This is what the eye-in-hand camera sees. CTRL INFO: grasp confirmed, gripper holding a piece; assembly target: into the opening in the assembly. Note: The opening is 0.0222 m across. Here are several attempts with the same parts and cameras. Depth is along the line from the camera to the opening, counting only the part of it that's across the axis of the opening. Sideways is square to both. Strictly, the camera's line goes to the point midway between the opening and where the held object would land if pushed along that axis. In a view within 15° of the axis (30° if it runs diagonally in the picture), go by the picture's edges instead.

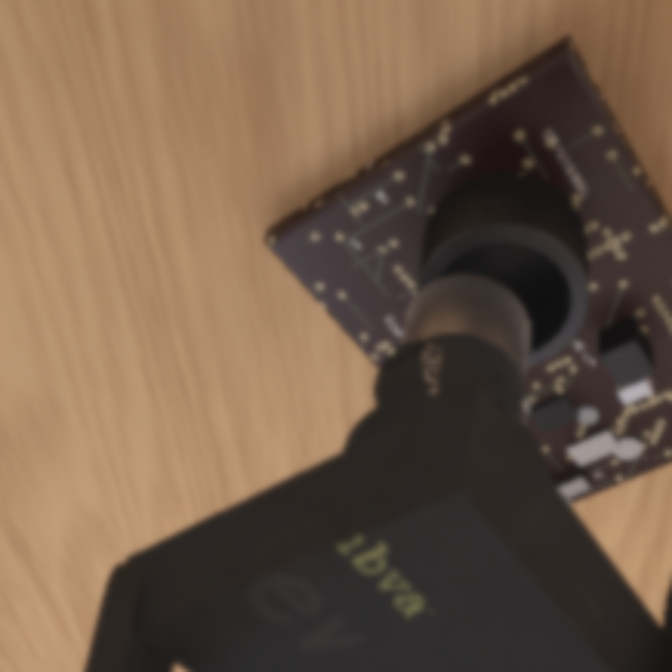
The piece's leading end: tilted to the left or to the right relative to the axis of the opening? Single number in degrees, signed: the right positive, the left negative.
3

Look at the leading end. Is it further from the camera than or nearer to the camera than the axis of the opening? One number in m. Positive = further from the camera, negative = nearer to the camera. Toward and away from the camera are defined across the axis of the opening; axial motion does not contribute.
0.004

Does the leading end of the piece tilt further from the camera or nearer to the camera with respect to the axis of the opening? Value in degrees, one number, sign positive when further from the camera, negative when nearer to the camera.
4
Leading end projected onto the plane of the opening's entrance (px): (467, 324)

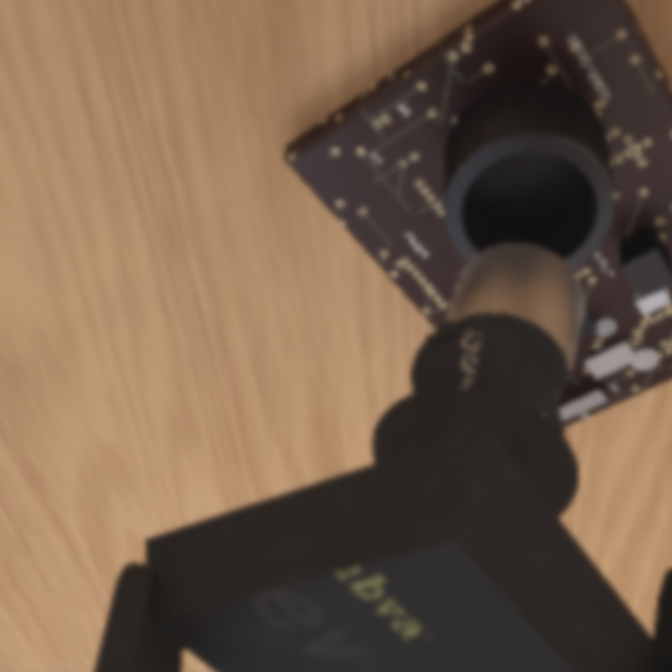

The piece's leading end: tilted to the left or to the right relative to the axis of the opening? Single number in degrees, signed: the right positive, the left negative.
12

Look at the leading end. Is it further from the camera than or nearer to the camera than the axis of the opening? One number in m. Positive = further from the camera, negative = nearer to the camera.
0.004

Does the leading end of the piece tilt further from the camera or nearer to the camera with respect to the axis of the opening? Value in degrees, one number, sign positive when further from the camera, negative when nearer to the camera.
2
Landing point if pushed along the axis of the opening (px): (518, 238)

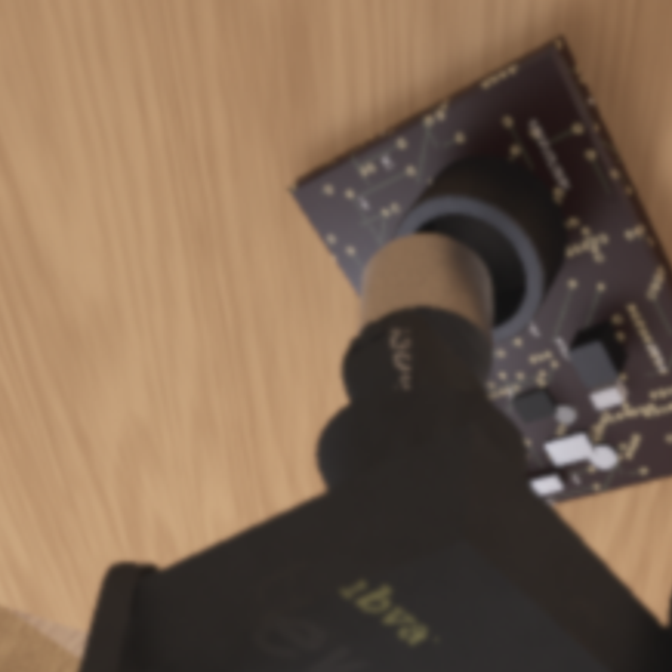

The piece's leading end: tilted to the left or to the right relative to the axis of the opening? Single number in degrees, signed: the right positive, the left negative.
-21

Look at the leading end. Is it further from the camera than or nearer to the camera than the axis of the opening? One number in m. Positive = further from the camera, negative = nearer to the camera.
-0.005
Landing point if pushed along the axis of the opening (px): (459, 237)

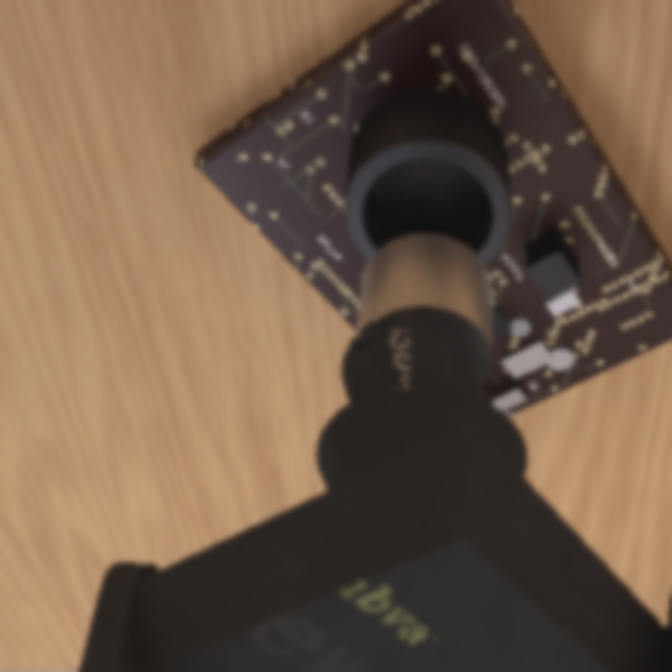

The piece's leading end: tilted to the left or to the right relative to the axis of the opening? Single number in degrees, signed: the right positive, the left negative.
0

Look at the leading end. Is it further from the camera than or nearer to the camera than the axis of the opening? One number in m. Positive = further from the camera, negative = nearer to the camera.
0.000

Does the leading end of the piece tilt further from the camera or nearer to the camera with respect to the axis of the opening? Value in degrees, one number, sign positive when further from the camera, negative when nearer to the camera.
0
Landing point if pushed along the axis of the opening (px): (427, 218)
